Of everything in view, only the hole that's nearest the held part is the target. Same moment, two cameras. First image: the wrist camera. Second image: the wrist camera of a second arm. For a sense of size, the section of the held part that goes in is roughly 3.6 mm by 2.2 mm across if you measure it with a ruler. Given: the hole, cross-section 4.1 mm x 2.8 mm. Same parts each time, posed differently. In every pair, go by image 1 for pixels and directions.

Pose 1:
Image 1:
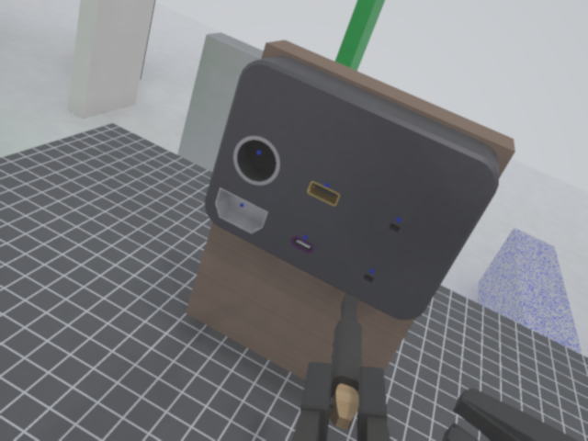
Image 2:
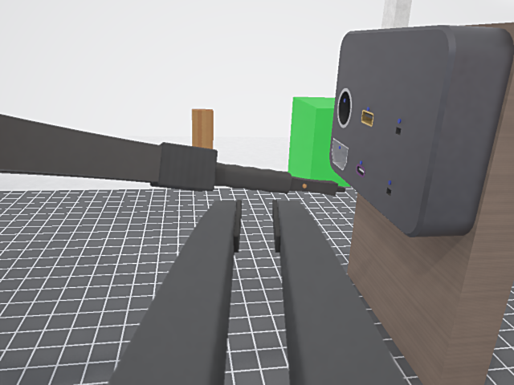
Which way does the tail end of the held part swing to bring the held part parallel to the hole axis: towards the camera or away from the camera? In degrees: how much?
10° away

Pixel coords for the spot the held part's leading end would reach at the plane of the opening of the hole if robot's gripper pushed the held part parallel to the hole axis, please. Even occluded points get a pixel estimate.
(361,274)

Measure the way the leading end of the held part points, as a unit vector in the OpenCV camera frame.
[0.13, -0.28, 0.95]

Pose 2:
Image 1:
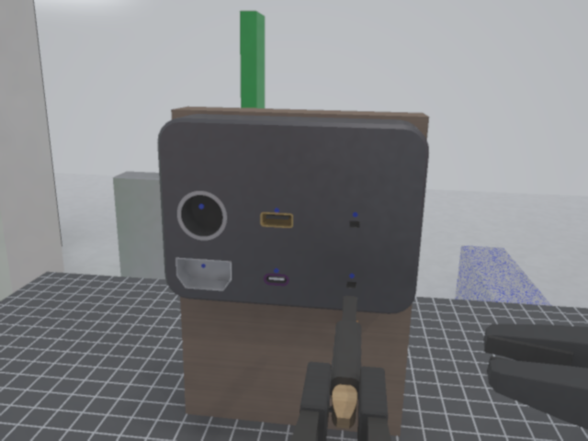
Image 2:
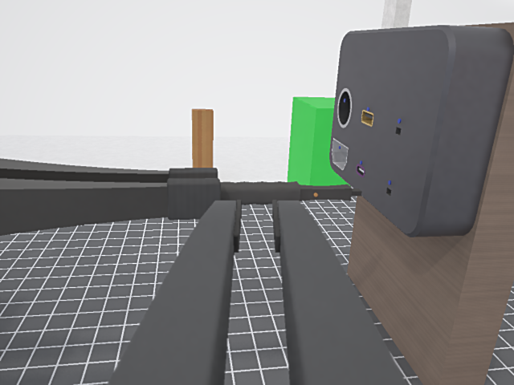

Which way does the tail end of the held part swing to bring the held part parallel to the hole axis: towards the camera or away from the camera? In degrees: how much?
0°

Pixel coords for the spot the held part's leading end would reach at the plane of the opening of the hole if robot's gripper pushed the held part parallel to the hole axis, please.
(350,285)

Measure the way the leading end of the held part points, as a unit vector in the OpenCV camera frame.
[0.13, -0.27, 0.95]

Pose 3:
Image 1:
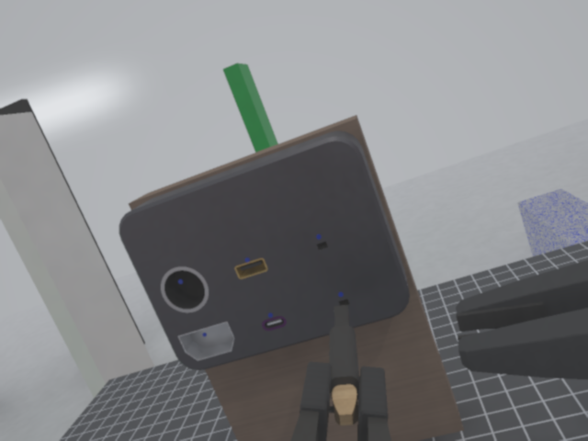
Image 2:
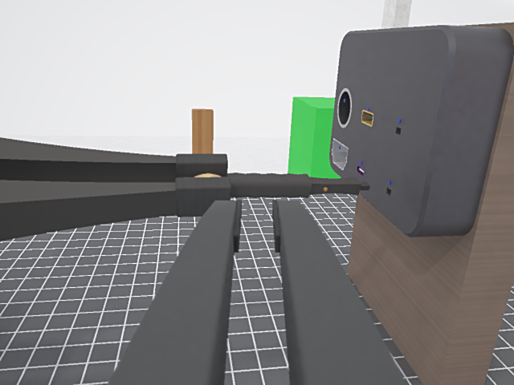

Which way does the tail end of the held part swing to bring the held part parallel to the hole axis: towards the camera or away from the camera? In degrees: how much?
4° away

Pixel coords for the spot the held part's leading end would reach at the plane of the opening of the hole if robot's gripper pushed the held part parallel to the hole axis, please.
(342,297)

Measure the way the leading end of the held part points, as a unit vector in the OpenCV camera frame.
[0.08, -0.20, 0.98]

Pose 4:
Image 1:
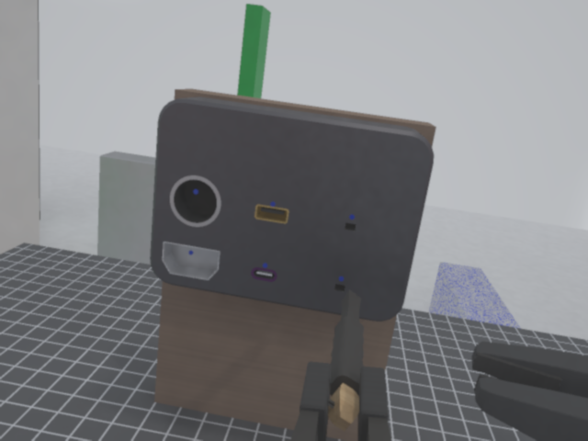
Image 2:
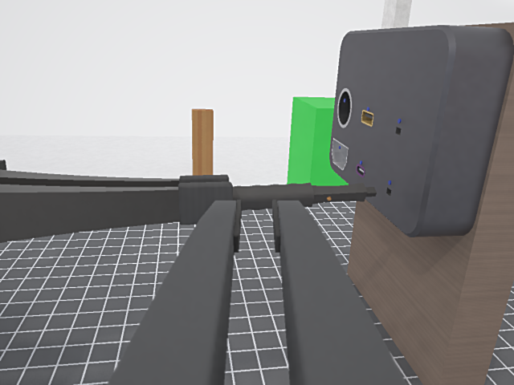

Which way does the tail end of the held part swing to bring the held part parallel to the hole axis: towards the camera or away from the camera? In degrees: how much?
2° towards

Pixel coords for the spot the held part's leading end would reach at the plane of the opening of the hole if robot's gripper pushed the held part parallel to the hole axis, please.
(351,285)

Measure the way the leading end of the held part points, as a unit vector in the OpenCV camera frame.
[0.14, -0.30, 0.94]

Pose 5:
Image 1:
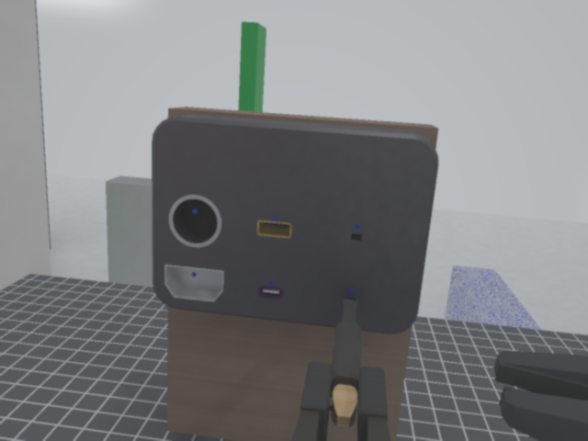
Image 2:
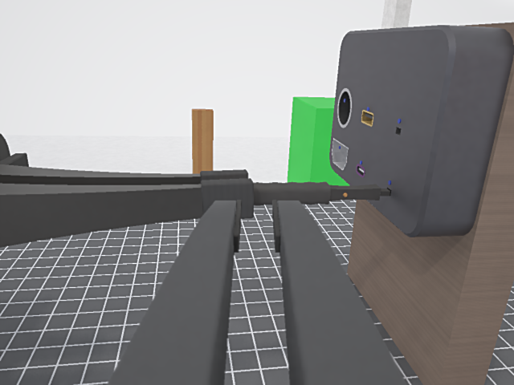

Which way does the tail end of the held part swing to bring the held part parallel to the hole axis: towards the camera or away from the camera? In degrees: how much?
0°

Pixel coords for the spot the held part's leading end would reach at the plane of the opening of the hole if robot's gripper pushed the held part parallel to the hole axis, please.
(349,301)

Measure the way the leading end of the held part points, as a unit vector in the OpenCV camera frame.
[0.13, -0.24, 0.96]
